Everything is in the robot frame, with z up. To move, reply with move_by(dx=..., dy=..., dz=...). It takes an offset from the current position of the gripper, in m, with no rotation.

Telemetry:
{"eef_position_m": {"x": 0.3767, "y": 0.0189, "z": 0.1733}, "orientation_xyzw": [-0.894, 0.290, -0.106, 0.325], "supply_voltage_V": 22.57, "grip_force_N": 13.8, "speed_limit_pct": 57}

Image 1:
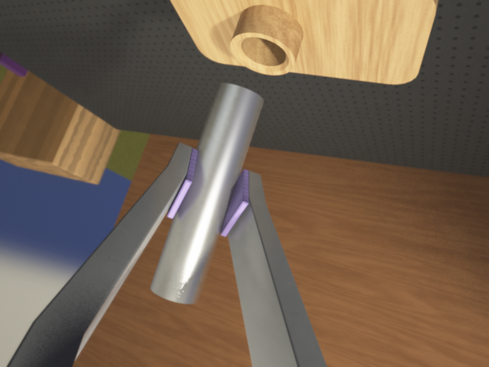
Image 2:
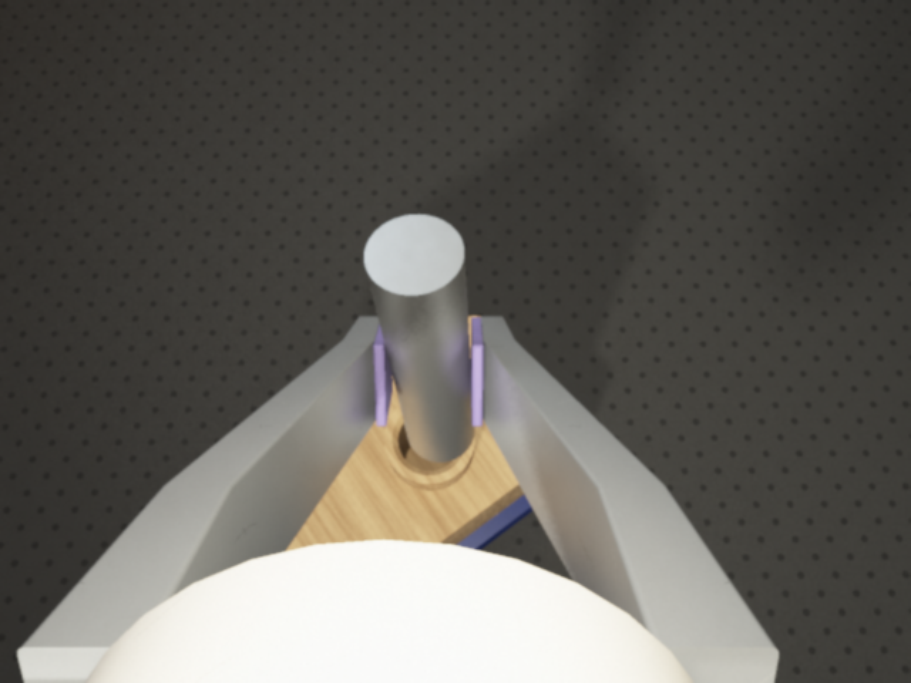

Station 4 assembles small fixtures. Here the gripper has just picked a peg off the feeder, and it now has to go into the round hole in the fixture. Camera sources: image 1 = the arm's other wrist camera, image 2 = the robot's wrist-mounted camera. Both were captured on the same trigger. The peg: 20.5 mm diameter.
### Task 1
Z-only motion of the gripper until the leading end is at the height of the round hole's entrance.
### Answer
move_by(dx=0.0000, dy=0.0000, dz=-0.0223)
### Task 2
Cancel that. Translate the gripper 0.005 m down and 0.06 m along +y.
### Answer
move_by(dx=0.0000, dy=0.0600, dz=-0.0050)
